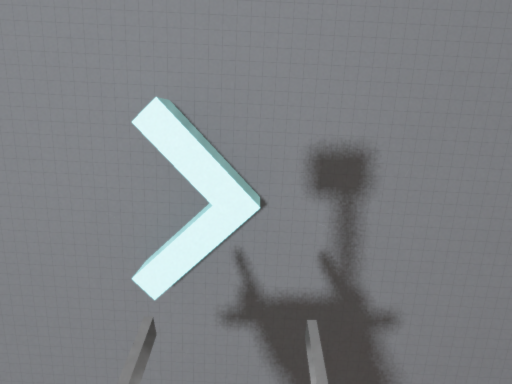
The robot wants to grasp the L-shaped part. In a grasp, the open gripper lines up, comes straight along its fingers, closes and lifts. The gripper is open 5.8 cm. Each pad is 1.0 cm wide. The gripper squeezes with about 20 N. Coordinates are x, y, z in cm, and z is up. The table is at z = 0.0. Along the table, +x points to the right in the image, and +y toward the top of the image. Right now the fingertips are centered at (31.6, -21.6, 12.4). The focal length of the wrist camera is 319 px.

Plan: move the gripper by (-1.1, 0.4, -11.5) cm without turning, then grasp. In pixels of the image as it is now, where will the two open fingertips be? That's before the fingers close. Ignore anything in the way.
(190, 221) and (269, 223)

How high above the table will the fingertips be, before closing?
0.9 cm

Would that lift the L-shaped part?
No.
